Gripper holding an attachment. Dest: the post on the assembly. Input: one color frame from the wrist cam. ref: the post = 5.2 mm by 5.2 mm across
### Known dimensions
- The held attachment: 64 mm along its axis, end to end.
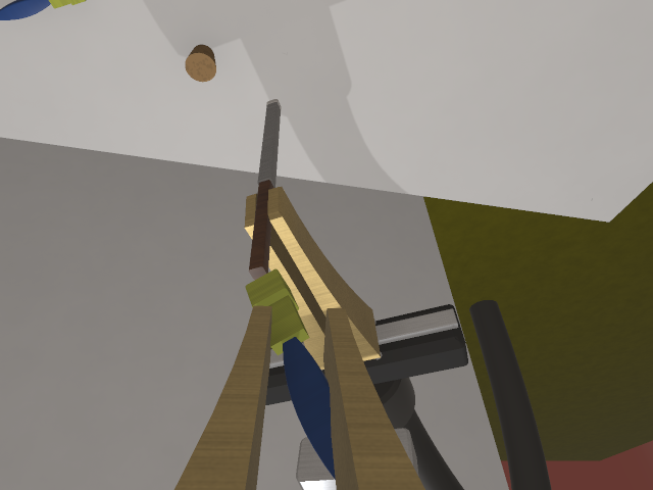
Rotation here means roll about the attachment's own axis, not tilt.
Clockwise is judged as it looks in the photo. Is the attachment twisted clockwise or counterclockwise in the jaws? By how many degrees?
25.5° counterclockwise
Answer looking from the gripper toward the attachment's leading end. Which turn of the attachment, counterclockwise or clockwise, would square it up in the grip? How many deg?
25.5° clockwise
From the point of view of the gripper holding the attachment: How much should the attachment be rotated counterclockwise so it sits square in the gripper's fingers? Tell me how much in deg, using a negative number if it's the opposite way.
-25.5
